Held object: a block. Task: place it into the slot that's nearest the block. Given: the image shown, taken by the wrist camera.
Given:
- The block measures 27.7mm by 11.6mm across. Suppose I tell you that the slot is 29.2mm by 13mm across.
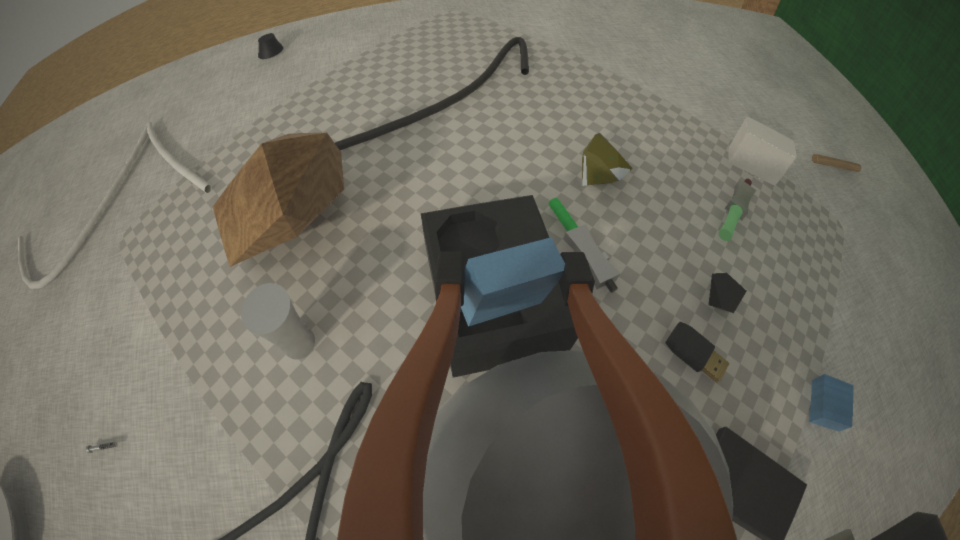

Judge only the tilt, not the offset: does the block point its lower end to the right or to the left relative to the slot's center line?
Left
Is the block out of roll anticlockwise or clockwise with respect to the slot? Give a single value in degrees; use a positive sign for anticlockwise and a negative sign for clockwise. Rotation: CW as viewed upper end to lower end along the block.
9
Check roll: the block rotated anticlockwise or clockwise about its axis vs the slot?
Anticlockwise
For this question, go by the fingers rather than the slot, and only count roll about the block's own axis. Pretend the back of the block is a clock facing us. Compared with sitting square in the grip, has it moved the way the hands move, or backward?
It has moved backward, 22°.
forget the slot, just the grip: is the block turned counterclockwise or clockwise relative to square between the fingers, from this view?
counterclockwise
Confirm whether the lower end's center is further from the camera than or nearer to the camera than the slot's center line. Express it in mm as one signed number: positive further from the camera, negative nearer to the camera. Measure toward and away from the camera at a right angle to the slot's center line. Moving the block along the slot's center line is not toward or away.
-6.2
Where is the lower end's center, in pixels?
(499, 299)
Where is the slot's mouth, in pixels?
(490, 315)
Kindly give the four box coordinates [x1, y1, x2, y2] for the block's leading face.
[456, 274, 541, 326]
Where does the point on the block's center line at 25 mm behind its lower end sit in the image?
(518, 266)
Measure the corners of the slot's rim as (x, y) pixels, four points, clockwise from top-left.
(452, 308), (519, 295), (528, 322), (458, 337)
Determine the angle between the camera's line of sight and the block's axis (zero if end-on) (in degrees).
27°
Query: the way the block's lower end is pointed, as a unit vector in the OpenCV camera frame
[-0.18, 0.45, 0.87]
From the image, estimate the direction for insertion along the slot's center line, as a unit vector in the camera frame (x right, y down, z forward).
[-0.02, 0.50, 0.87]
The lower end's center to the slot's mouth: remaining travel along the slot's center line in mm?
28.7 mm
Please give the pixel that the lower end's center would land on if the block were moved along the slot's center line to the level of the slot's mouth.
(494, 330)
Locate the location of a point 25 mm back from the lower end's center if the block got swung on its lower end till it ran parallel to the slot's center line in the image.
(505, 262)
